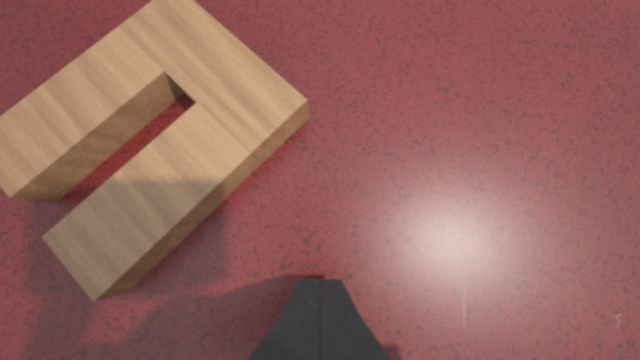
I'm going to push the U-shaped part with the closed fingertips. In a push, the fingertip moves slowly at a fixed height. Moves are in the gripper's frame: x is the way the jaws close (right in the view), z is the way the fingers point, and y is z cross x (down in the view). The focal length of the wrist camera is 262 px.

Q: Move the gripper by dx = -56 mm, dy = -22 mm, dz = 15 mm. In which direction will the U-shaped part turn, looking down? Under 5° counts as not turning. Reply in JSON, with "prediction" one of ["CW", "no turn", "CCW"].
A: {"prediction": "CW"}

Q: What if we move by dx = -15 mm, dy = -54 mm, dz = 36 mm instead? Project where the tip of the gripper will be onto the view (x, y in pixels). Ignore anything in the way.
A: (281, 107)

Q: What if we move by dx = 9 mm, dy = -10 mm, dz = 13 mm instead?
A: (345, 240)
